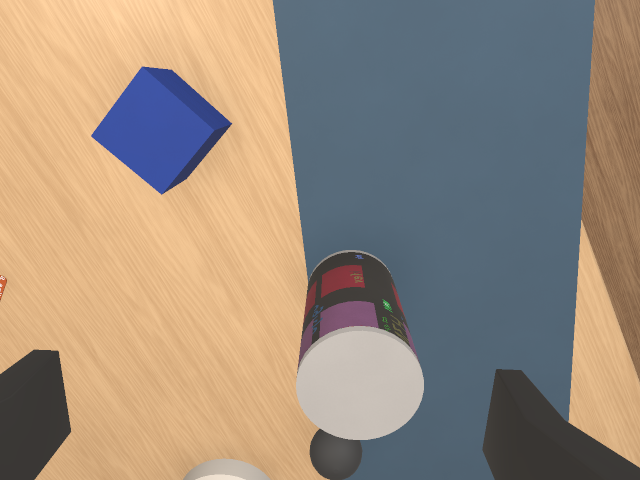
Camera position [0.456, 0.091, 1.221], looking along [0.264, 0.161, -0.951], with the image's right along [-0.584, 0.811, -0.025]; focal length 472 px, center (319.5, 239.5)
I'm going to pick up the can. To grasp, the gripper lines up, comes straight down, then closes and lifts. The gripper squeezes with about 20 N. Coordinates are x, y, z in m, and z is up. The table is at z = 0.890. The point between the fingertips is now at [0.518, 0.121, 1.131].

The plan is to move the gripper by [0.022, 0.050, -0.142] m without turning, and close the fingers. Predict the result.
It slips out as the fingers close.

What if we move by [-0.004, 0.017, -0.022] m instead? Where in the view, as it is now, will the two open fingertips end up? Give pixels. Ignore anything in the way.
[171, 364] and [520, 379]
